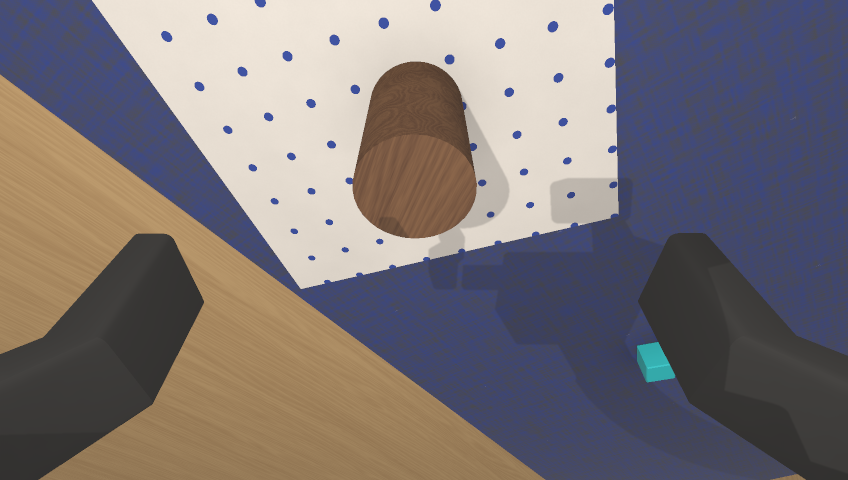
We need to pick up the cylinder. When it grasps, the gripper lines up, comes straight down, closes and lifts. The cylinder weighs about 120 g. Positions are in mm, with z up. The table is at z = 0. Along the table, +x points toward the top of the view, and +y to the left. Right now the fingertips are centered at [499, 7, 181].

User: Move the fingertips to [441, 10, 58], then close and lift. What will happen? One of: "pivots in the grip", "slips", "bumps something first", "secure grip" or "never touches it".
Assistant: secure grip

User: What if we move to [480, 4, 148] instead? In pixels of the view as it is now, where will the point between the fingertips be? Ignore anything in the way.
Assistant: [432, 239]

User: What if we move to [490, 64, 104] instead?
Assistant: [261, 138]

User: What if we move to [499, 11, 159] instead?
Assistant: [406, 208]

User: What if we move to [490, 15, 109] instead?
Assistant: [399, 143]

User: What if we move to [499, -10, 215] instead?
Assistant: [533, 436]

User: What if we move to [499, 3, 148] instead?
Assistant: [435, 182]

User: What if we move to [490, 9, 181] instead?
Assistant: [413, 303]
